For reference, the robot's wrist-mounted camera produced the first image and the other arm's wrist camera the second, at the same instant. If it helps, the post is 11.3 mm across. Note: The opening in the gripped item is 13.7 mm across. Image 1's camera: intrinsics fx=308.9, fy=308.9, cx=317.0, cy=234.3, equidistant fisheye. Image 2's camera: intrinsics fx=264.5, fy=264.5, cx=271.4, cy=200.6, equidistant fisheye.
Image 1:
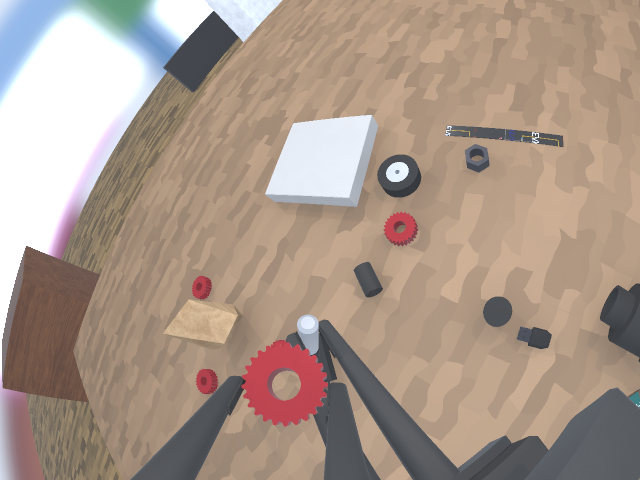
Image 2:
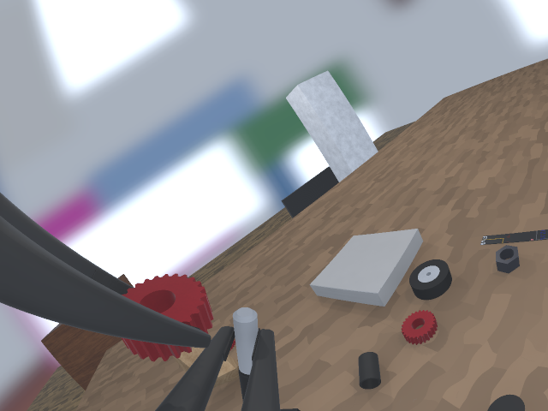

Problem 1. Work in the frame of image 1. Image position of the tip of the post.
[307, 322]
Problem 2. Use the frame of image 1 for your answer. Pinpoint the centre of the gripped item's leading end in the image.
[287, 385]
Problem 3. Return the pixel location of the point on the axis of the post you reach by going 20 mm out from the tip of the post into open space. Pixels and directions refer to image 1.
[306, 305]
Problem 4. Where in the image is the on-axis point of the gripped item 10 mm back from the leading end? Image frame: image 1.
[284, 384]
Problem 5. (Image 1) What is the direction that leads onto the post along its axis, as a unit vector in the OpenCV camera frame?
[0.00, 0.64, 0.77]
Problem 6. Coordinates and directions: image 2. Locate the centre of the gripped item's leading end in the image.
[167, 324]
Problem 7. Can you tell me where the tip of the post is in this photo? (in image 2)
[244, 311]
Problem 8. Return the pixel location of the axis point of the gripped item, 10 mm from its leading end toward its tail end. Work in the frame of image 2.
[158, 304]
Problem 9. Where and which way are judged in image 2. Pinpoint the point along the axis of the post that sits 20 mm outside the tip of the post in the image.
[242, 274]
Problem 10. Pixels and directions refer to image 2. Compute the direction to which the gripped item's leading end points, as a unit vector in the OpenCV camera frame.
[0.11, 0.94, 0.33]
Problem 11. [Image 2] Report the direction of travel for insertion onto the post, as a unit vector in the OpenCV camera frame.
[0.01, 0.97, 0.23]
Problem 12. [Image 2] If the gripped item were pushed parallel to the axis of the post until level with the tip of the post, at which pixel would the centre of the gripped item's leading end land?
[174, 348]
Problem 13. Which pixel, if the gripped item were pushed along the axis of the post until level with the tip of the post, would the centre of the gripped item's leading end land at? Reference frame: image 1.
[289, 390]
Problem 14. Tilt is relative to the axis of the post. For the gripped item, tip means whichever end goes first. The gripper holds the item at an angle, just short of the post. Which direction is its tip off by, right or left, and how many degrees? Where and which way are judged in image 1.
Right, 3.8 degrees
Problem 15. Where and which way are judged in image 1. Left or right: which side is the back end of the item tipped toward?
Left
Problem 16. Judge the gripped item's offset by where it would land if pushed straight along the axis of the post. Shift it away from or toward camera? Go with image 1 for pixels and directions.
Away
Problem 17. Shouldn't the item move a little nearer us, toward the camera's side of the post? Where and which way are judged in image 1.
No
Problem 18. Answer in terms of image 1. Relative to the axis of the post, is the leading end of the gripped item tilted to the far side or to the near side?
Far side
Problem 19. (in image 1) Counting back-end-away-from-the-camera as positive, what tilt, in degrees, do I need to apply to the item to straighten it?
7.3 degrees
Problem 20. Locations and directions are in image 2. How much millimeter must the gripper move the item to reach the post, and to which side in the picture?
32 mm to the right
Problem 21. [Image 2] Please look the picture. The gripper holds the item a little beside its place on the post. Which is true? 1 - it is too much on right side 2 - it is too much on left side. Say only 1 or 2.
2
